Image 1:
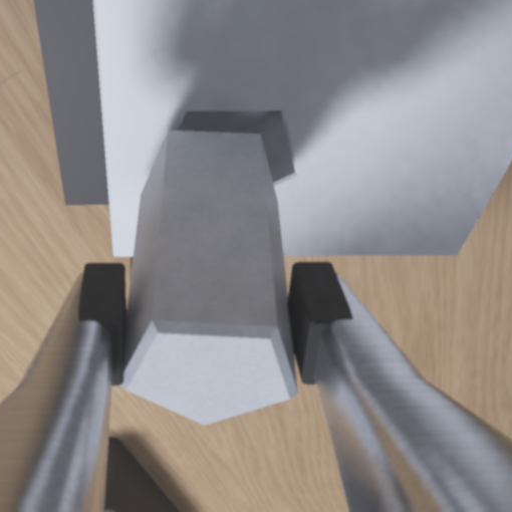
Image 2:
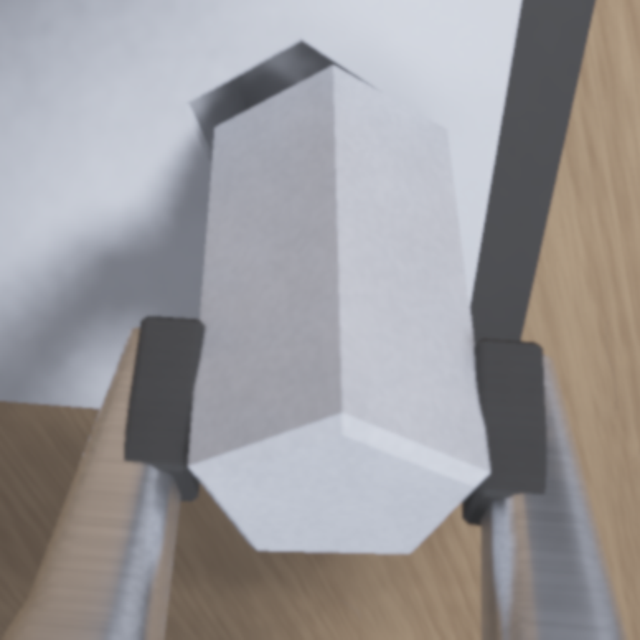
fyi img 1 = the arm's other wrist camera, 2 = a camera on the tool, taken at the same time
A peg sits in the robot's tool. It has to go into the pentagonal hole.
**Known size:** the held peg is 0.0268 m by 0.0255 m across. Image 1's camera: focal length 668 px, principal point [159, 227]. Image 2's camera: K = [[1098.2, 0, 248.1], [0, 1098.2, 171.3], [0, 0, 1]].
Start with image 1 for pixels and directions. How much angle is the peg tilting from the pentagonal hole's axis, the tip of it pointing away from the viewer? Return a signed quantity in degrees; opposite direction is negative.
7

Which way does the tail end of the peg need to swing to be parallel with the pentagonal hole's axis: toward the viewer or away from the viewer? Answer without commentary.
away

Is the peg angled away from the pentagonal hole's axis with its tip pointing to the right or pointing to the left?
right

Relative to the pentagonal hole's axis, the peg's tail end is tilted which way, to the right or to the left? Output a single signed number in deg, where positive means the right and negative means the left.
-3

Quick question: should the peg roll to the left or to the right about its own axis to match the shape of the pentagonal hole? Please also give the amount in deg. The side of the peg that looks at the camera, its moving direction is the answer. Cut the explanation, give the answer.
0°

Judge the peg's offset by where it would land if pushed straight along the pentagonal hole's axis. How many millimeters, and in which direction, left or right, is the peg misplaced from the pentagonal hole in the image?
4 mm, left

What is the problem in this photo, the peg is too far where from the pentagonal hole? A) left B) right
A

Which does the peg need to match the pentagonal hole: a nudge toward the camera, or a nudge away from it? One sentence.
It needs a nudge toward the camera.

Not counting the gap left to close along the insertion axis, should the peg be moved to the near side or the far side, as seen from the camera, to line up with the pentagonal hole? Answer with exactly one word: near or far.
near
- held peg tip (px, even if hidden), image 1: [210, 177]
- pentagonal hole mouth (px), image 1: [229, 158]
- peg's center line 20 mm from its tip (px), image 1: [209, 252]
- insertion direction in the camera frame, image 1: [-0.01, -0.77, 0.64]
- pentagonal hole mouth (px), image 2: [299, 140]
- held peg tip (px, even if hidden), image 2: [329, 147]
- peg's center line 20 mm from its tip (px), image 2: [332, 281]
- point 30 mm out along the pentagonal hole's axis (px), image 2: [279, 324]
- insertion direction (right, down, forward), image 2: [0.10, -0.65, 0.75]
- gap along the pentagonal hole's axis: 3 mm
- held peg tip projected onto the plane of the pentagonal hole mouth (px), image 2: [330, 130]
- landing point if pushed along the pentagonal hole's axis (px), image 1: [209, 165]

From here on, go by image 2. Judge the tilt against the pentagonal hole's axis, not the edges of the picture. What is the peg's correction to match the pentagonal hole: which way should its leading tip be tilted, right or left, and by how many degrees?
Right, 4 degrees

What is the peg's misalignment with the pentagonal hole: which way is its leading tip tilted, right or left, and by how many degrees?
Left, 4 degrees
